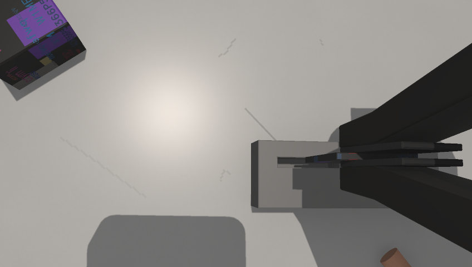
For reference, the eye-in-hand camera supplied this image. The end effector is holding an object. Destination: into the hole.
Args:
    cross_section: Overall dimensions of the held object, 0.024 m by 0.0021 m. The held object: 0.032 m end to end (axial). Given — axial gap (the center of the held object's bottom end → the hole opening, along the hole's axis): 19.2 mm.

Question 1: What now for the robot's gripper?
Swing the object's rear end 2° farther from the camera, pivoting on its leading end. Move the object 4.2 mm closer to the camera. Then push it straight in.
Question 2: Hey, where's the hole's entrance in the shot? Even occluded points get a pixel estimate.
[309, 162]
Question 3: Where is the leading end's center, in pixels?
[337, 160]
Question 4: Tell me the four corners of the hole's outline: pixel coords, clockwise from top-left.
[277, 157], [339, 158], [339, 168], [277, 167]
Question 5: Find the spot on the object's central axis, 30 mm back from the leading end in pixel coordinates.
[374, 157]
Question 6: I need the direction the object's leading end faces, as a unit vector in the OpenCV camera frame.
[-0.10, 0.10, 0.99]
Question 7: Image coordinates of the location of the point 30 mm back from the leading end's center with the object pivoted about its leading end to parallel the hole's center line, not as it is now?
[378, 155]
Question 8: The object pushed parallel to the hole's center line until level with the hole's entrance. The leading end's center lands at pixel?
[319, 162]
